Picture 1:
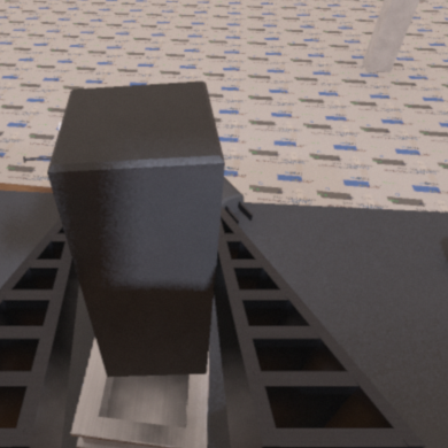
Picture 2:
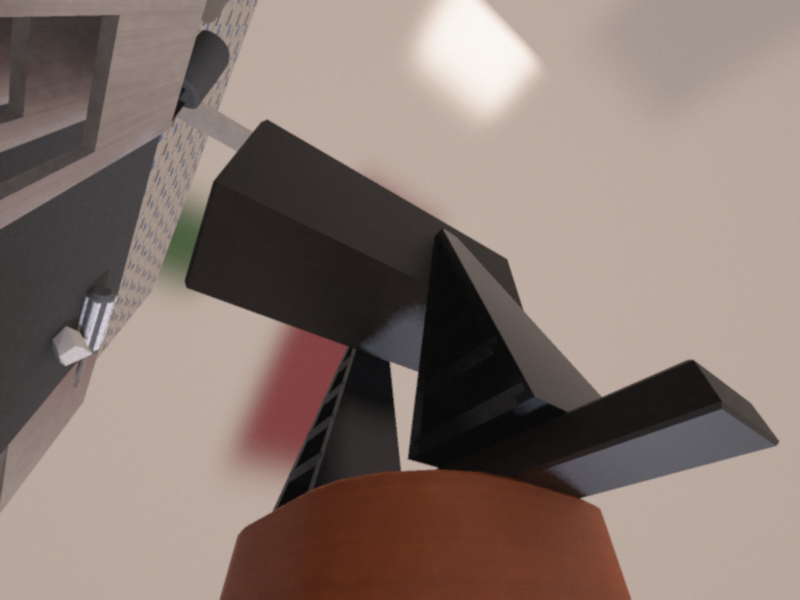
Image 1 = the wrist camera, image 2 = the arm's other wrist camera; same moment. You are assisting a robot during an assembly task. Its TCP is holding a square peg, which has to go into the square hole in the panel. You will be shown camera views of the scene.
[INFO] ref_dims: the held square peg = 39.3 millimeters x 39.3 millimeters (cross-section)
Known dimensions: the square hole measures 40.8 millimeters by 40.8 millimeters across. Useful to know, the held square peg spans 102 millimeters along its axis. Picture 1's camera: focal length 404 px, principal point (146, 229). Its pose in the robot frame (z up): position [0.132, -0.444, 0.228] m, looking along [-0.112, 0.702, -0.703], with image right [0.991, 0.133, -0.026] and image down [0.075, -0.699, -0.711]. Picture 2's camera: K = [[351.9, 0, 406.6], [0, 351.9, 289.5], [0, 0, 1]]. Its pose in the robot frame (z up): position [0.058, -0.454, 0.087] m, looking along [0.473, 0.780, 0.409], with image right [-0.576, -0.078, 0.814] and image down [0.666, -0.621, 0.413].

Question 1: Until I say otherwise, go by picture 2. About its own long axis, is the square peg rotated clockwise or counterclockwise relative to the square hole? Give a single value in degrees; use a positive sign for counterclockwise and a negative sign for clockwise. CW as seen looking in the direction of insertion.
8
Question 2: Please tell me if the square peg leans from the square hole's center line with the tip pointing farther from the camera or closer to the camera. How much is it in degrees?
1° farther
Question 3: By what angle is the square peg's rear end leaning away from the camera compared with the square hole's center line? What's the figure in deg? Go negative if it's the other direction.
-1
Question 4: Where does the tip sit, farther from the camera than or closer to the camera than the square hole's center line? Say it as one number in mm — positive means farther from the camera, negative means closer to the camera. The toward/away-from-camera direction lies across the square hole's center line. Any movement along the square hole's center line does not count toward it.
4.7
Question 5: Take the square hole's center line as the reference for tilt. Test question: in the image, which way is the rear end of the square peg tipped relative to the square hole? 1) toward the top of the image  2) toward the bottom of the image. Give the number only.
1
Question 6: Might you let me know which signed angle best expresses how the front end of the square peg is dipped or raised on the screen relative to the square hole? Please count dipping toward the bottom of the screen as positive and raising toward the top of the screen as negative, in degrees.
+2°
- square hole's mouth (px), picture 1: (147, 379)
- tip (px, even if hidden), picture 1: (155, 333)
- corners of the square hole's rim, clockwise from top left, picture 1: (114, 338), (191, 346), (186, 428), (98, 416)
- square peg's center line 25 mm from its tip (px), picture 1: (152, 298)
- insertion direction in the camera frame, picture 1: [0.03, 0.71, 0.70]
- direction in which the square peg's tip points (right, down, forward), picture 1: [0.07, 0.71, 0.70]
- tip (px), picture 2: (223, 199)
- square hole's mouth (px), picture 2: (55, 105)
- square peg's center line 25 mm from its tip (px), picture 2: (304, 237)
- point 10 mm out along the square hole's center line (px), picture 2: (104, 130)
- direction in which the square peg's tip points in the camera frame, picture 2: [-0.84, -0.39, -0.39]
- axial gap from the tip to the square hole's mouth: 39.1 mm
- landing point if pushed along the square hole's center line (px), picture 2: (61, 118)
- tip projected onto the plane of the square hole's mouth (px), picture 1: (156, 374)
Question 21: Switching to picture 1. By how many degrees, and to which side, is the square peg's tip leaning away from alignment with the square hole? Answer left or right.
2 degrees, right
